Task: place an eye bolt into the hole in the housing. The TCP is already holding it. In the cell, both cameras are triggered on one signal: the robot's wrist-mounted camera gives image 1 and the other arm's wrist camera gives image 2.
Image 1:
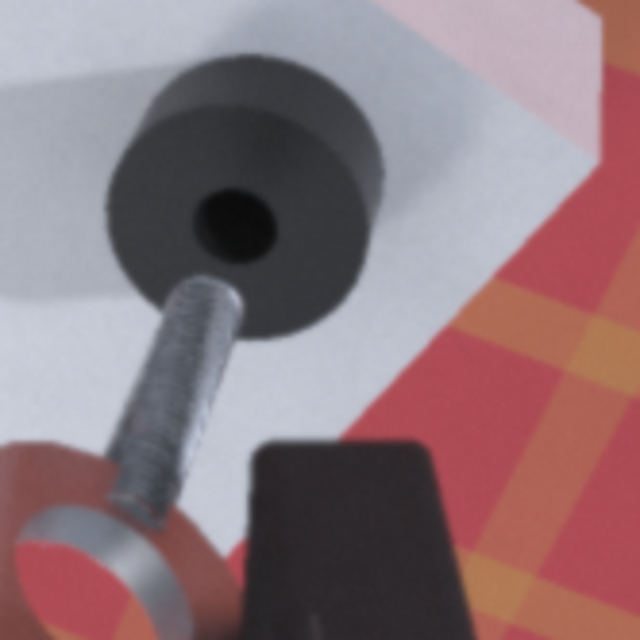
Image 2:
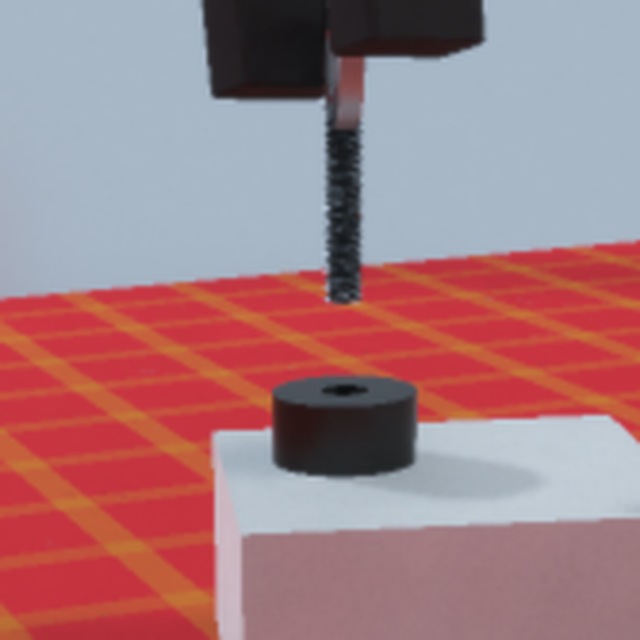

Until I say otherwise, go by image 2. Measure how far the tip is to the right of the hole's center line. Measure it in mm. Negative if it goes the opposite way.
-0.1
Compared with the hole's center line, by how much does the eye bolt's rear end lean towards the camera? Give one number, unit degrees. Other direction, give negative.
0
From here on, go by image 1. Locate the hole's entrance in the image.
(235, 226)
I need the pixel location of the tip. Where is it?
(206, 307)
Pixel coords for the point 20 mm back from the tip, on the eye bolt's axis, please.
(136, 486)
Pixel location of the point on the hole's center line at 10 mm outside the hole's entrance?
(207, 296)
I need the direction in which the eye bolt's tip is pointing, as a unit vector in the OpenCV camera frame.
[0.25, -0.43, 0.87]
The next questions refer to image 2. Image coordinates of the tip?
(343, 301)
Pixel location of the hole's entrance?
(344, 390)
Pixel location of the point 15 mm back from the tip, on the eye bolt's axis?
(343, 180)
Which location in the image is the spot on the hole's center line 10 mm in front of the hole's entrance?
(344, 313)
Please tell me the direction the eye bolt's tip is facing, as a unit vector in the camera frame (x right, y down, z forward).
[0.03, 0.91, 0.40]
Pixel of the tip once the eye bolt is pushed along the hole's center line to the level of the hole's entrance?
(343, 390)
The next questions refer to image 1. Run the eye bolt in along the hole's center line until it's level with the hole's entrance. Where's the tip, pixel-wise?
(237, 227)
